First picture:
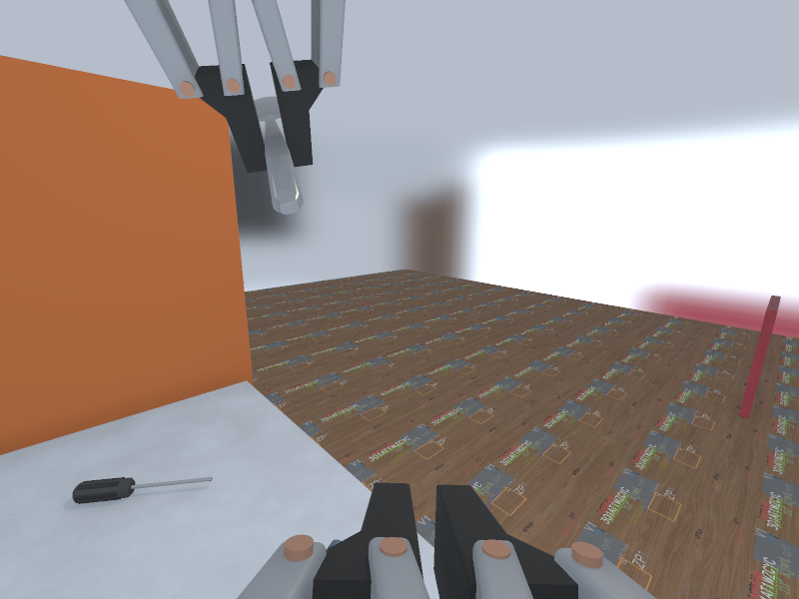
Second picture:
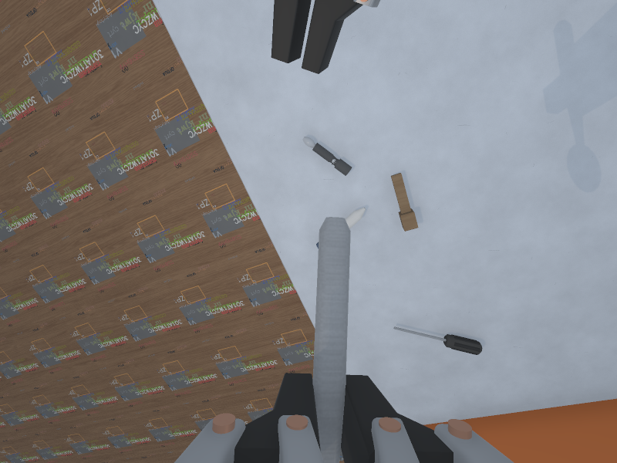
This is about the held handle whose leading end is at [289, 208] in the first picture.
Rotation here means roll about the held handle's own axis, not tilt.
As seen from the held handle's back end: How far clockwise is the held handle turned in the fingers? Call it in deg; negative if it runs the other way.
5

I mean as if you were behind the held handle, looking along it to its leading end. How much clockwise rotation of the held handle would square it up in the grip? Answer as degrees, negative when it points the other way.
-5
